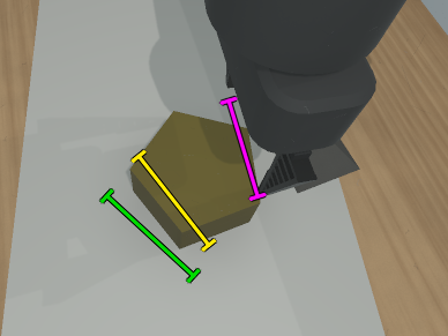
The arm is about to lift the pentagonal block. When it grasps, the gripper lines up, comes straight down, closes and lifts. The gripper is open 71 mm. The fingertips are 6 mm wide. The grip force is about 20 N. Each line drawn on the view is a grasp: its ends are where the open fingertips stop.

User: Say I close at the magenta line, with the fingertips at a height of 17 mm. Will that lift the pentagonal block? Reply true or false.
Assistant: false
